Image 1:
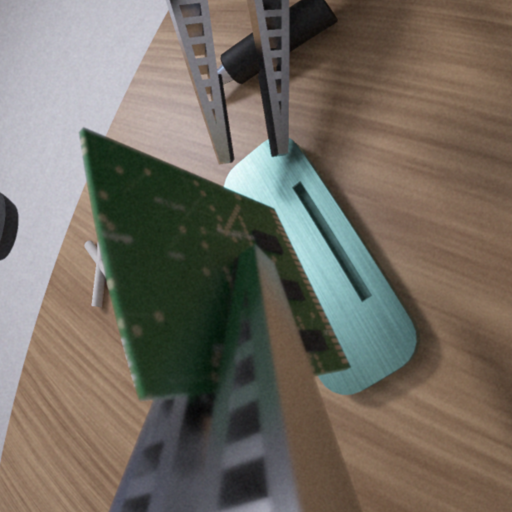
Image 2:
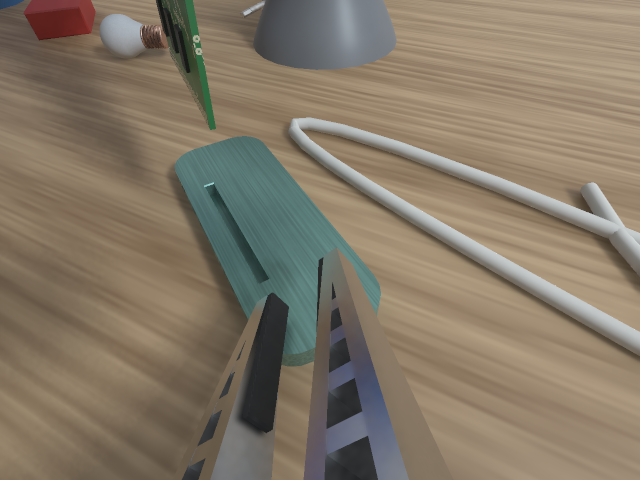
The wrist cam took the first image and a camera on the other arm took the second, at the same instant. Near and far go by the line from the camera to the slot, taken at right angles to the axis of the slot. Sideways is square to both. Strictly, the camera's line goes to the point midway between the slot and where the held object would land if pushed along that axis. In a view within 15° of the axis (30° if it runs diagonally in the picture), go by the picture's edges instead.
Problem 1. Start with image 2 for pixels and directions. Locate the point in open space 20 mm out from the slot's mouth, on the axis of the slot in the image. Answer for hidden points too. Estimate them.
(219, 181)
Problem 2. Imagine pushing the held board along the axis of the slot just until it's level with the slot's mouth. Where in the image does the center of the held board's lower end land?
(220, 186)
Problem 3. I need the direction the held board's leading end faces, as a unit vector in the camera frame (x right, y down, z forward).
[-0.06, 0.67, 0.74]
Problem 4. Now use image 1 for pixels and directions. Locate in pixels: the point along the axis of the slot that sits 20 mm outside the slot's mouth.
(307, 226)
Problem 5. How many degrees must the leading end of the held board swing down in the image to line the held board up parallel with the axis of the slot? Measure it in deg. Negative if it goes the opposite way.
2
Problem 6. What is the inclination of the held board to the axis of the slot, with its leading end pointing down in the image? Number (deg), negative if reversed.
-2
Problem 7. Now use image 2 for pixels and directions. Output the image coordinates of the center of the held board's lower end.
(190, 88)
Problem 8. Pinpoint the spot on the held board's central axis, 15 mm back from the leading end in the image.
(179, 35)
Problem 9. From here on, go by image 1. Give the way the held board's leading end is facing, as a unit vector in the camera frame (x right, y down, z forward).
[0.57, 0.22, 0.80]
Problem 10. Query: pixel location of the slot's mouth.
(329, 237)
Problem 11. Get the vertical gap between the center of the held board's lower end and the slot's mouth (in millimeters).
39.6
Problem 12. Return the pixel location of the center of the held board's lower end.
(308, 283)
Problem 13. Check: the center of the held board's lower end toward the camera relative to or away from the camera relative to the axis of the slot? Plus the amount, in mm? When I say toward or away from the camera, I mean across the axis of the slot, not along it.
17.4 mm toward
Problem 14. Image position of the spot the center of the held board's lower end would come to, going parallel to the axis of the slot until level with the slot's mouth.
(353, 295)
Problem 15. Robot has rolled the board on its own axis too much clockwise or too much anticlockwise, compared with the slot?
clockwise
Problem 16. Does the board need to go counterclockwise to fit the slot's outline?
Yes
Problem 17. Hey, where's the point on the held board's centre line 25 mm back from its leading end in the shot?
(256, 273)
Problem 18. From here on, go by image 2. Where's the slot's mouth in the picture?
(233, 226)
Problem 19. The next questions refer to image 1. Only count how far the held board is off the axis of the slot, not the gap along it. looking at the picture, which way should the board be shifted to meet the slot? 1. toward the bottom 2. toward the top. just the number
2
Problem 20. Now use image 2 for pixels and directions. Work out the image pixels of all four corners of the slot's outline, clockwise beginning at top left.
(204, 186), (213, 183), (269, 277), (258, 282)
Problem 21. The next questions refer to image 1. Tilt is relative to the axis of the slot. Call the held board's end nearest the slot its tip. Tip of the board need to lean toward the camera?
No
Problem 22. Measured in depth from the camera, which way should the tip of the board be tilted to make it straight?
Away from the camera
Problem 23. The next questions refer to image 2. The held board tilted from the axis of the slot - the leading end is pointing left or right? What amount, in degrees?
4° left
